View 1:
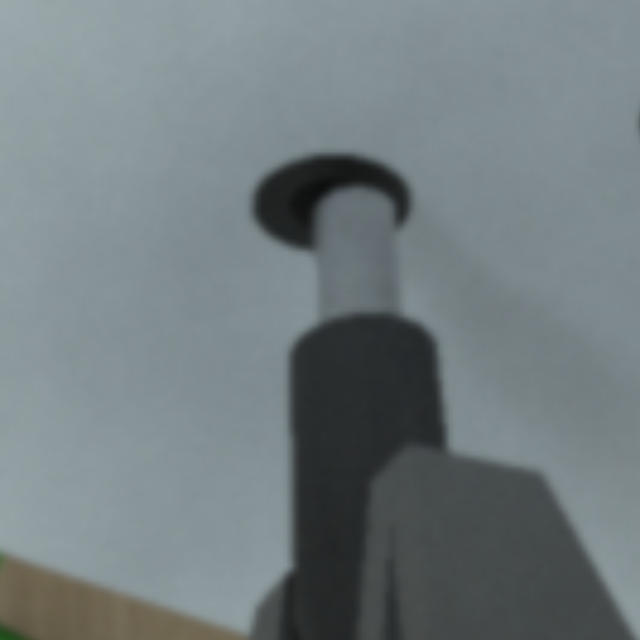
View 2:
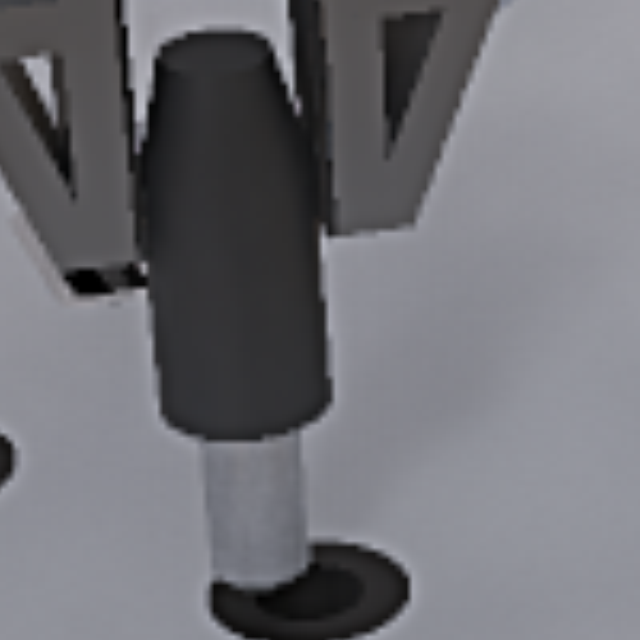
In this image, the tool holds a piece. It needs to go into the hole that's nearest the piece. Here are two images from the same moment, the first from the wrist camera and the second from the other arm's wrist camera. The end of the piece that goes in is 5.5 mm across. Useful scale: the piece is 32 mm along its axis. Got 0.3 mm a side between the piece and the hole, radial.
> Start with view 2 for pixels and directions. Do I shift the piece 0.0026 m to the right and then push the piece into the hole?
Yes. It's already straight, so go ahead.
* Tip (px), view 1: (354, 203)
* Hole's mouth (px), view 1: (331, 204)
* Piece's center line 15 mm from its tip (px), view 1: (367, 419)
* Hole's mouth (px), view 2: (309, 593)
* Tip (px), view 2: (262, 574)
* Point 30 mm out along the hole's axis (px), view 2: (281, 113)
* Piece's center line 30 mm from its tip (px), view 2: (217, 87)
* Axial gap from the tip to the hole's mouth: 0.0014 m
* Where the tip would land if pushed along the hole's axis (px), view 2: (263, 595)
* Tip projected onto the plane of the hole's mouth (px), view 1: (353, 185)
